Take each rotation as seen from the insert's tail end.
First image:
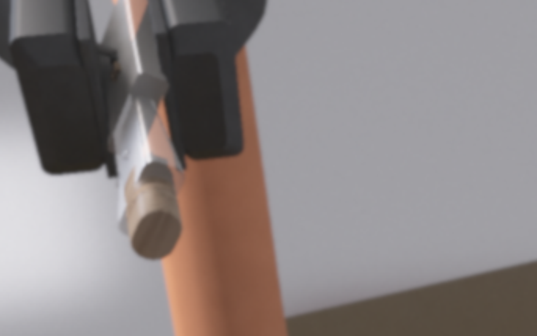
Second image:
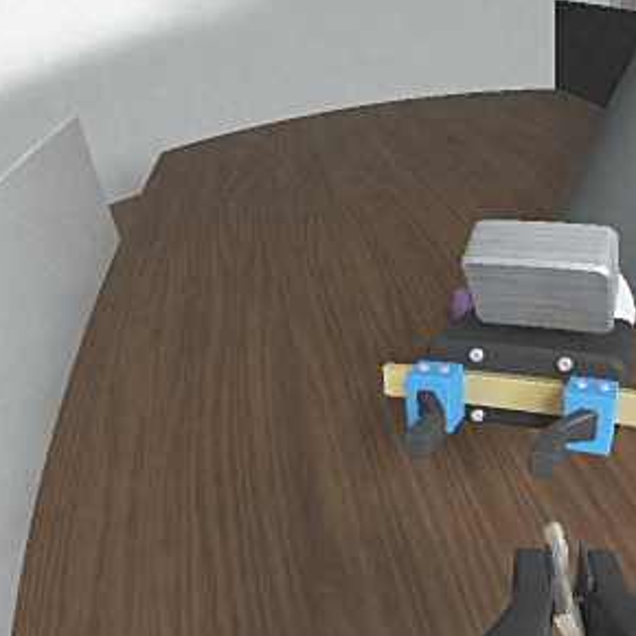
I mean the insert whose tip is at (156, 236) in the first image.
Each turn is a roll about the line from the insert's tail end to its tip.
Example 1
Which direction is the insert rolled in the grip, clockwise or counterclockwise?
Counterclockwise
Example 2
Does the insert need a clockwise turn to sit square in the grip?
Yes
